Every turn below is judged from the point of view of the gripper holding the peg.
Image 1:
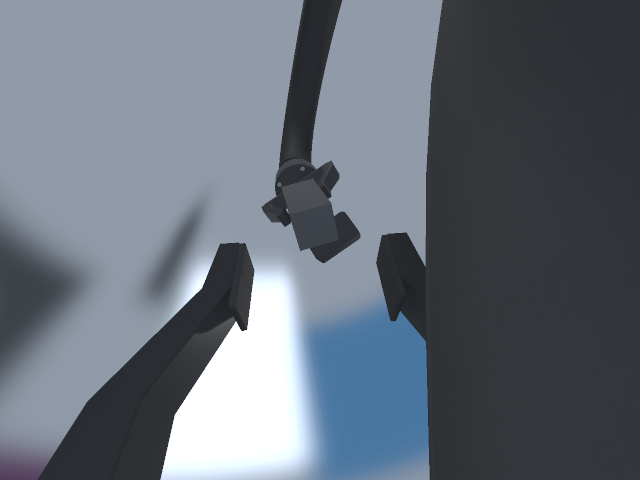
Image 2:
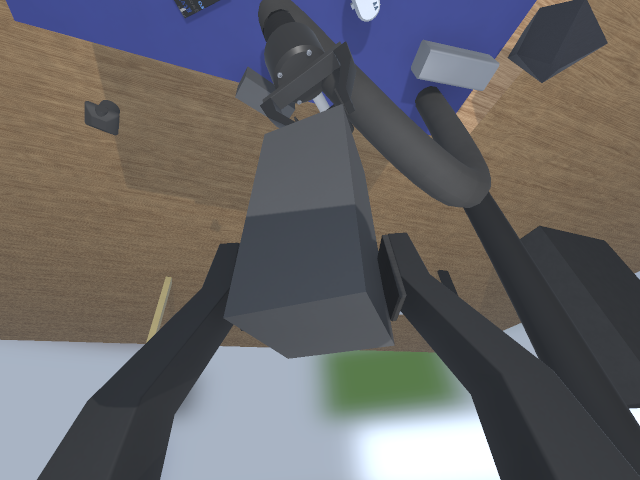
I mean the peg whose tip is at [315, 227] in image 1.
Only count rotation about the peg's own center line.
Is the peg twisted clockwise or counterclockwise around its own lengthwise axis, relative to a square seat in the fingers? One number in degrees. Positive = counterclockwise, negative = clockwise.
20
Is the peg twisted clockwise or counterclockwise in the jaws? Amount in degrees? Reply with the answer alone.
20° counterclockwise
